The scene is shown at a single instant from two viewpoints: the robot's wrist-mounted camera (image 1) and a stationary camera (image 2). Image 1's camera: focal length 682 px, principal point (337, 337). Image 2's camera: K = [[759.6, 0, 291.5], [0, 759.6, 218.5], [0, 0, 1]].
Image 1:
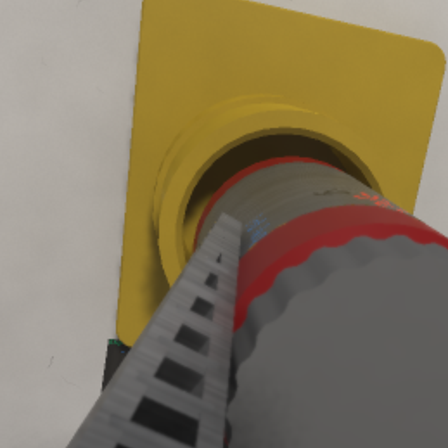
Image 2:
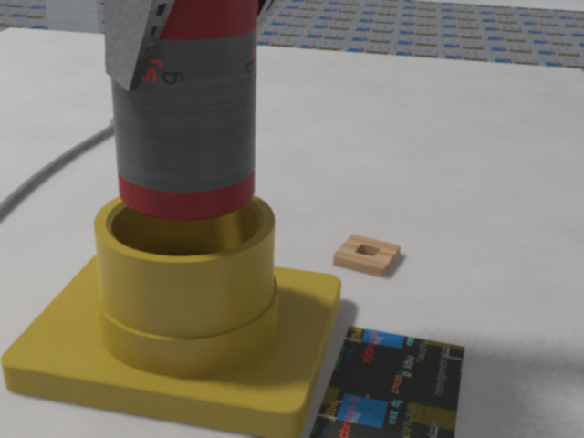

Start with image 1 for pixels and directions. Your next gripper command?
It's lined up and straight, so slide it straight in.
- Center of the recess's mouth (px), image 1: (286, 239)
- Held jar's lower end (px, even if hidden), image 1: (290, 253)
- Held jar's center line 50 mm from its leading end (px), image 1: (328, 313)
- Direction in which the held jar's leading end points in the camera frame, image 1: [-0.23, -0.37, 0.90]
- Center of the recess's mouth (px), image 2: (185, 218)
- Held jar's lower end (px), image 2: (187, 193)
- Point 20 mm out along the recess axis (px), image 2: (184, 173)
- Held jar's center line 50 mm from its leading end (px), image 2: (184, 72)
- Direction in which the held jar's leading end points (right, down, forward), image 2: [-0.04, 0.90, 0.44]
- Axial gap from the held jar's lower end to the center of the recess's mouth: 12 mm
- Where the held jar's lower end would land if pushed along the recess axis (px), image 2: (188, 218)
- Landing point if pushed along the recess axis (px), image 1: (283, 243)
